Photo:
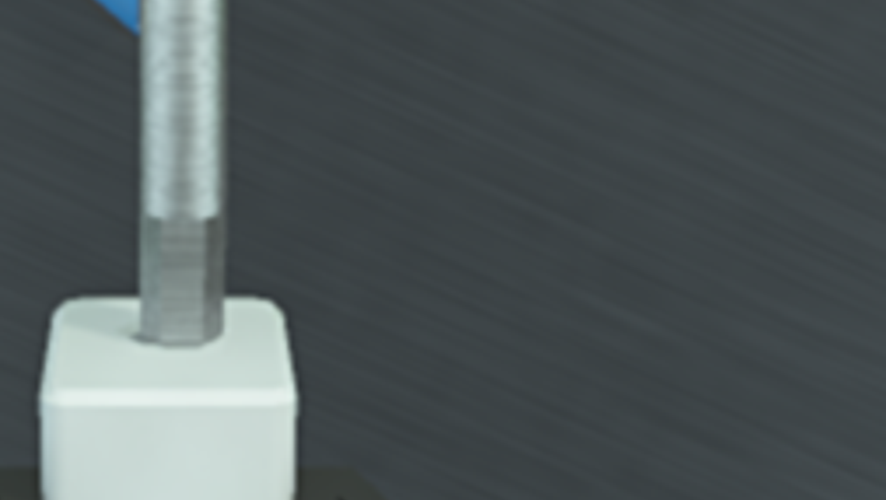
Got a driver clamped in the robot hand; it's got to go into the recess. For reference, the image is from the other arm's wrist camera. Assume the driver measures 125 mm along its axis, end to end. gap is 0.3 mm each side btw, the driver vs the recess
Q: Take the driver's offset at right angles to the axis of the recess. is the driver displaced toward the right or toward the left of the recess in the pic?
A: toward the right
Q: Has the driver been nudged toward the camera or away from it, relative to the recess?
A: Toward it
